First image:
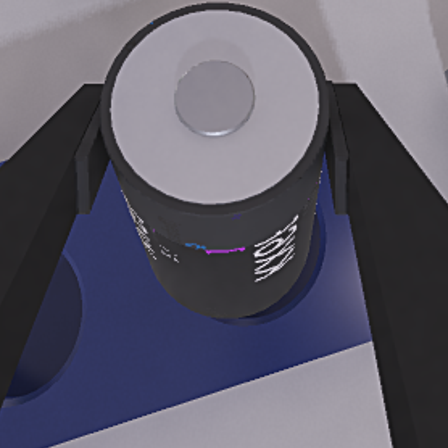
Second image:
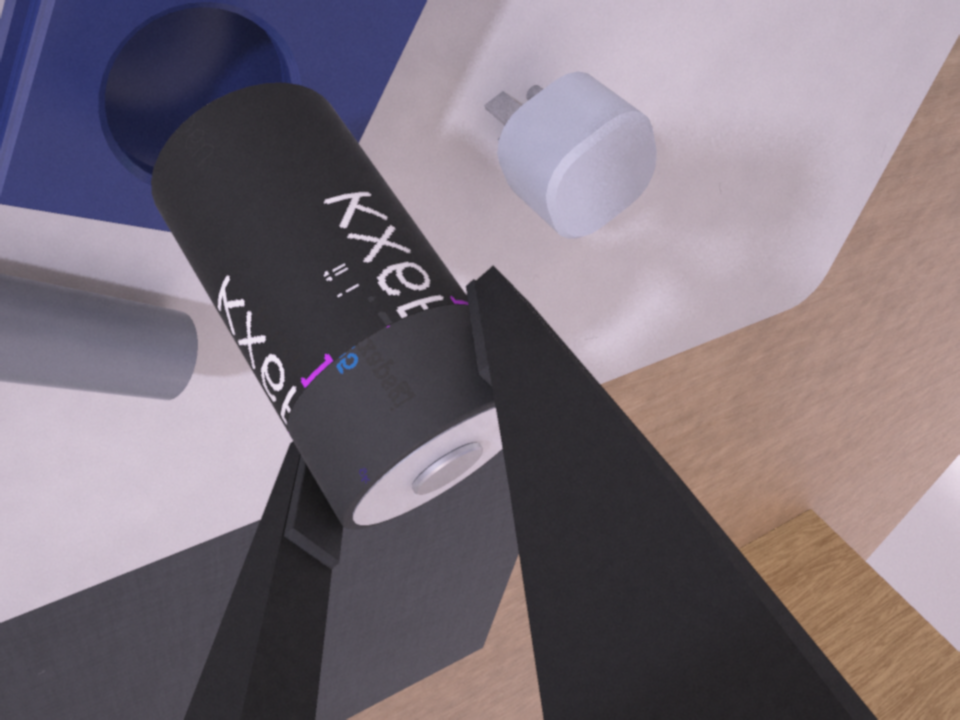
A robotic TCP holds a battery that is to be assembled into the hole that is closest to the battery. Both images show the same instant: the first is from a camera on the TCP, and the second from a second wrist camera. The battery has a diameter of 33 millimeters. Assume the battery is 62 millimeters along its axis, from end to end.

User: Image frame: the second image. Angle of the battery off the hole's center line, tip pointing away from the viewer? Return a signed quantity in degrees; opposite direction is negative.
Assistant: -16
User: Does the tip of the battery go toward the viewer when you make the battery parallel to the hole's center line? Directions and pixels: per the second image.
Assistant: no
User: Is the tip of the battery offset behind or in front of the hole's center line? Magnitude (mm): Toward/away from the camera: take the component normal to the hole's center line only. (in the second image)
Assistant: 0 mm
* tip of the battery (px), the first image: (228, 230)
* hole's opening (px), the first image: (244, 235)
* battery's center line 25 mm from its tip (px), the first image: (223, 187)
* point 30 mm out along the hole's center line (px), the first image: (217, 227)
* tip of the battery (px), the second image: (249, 162)
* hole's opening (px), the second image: (206, 105)
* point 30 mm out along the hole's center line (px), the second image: (274, 194)
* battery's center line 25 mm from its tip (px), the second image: (322, 275)
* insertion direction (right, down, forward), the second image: [-0.54, -0.64, 0.55]
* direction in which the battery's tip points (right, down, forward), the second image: [-0.54, -0.78, 0.31]
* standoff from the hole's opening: 20 mm
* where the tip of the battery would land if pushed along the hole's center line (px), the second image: (206, 106)
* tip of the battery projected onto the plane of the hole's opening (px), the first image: (244, 234)
